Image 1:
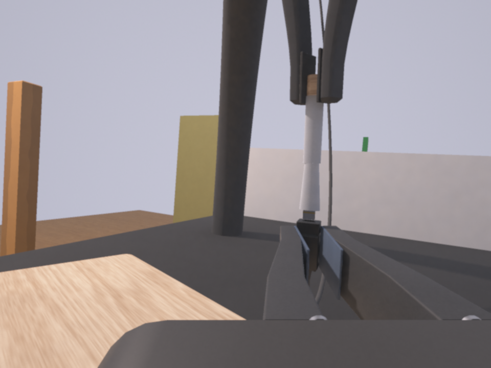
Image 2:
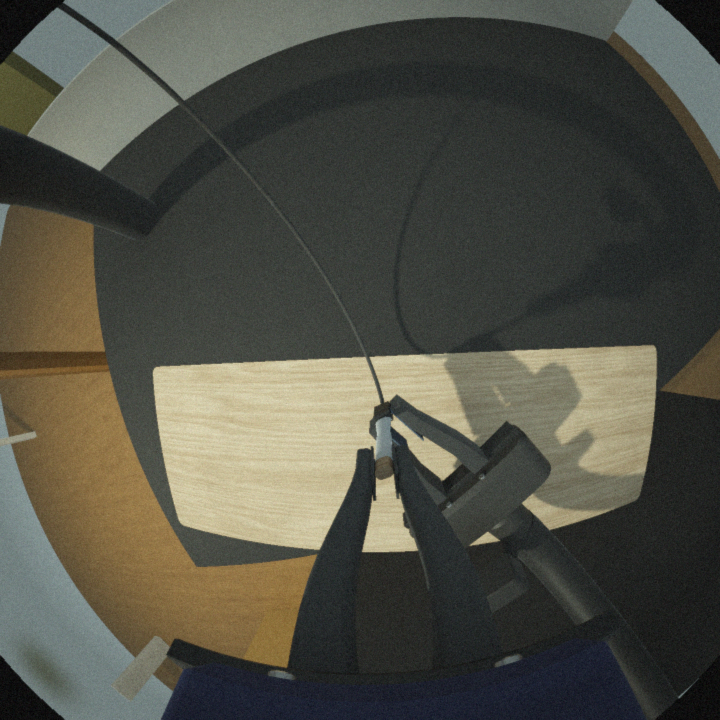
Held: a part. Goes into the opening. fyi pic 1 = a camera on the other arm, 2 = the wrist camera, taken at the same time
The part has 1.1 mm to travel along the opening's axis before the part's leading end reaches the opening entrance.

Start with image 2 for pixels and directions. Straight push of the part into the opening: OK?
Yes. It's lined up and straight, so slide it straight in.
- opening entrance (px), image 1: (309, 220)
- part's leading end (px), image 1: (309, 218)
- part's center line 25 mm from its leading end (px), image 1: (311, 172)
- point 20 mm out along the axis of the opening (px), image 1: (310, 183)
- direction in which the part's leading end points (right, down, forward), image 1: [-0.02, 0.99, 0.12]
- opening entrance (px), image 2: (383, 418)
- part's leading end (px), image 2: (383, 419)
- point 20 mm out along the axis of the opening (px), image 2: (383, 429)
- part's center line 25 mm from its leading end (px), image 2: (383, 432)
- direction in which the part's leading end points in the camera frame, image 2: [0.07, -0.12, 0.99]
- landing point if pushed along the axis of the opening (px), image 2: (383, 418)
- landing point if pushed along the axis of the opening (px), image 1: (308, 220)
